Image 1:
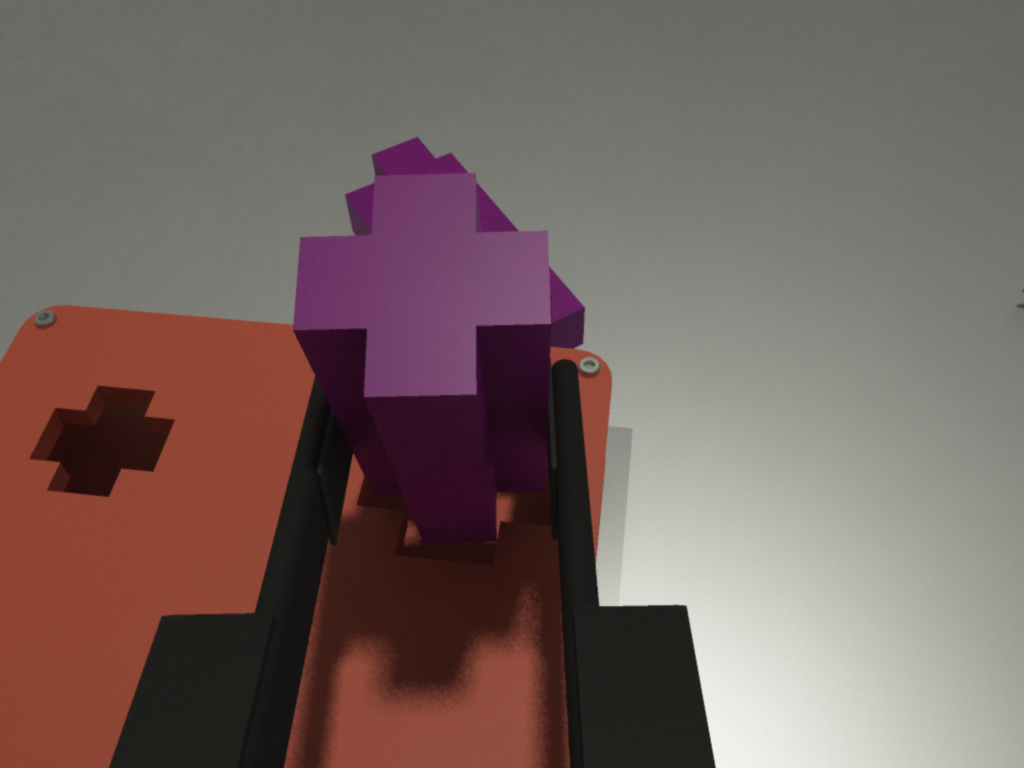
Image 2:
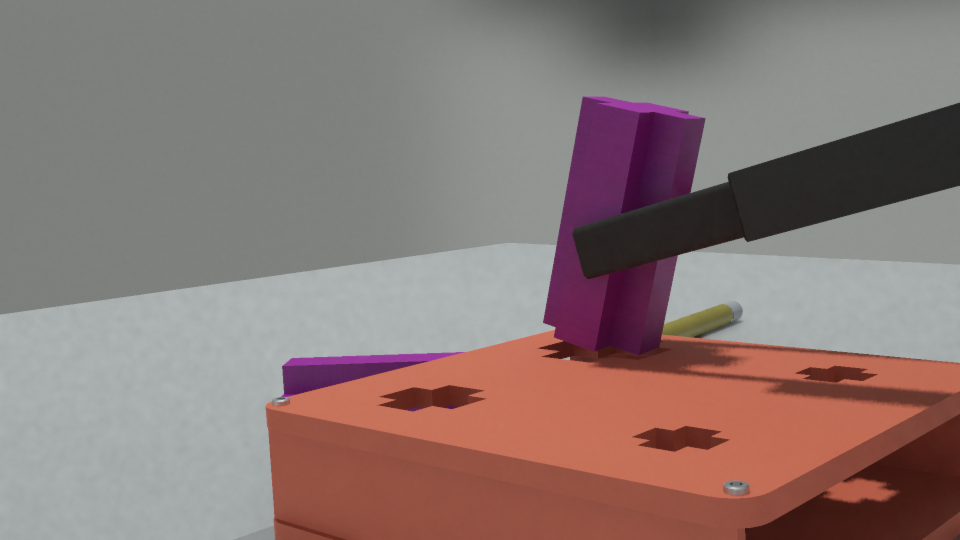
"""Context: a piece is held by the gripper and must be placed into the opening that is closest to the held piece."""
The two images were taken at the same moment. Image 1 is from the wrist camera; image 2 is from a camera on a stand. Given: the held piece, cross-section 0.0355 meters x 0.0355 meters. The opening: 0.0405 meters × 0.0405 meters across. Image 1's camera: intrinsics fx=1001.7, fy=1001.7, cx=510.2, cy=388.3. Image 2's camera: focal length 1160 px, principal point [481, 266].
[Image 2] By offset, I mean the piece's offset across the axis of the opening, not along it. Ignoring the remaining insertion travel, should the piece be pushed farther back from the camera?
No.
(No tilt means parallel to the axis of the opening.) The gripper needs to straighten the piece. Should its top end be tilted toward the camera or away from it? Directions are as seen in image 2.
away
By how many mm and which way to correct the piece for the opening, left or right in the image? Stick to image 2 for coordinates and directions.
0.9 mm right
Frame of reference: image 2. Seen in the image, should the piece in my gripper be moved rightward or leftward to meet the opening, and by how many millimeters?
Rightward, 0.9 mm
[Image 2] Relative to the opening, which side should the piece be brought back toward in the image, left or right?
Right
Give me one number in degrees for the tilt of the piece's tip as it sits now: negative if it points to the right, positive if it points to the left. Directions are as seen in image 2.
+12°
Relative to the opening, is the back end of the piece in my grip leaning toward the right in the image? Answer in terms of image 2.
Yes
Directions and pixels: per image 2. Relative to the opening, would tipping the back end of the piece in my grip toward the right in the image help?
No
